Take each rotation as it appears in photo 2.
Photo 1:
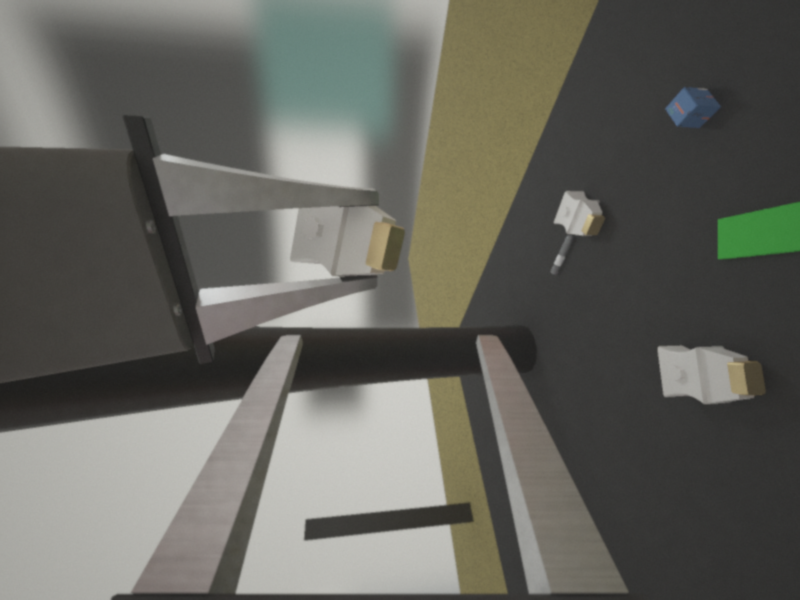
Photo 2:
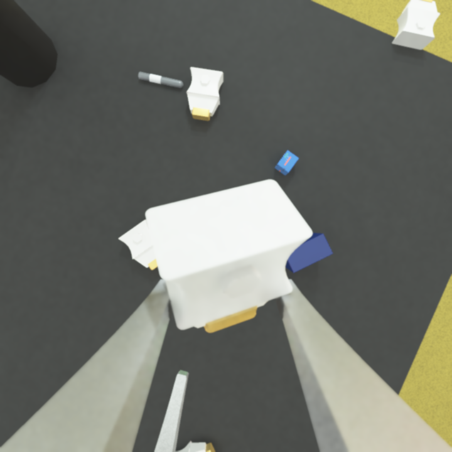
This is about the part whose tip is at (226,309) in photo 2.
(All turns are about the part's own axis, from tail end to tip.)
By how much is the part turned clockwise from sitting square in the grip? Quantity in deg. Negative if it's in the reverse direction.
-20
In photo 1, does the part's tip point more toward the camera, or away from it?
Toward
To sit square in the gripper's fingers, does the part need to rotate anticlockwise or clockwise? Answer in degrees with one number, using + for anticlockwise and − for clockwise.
-20
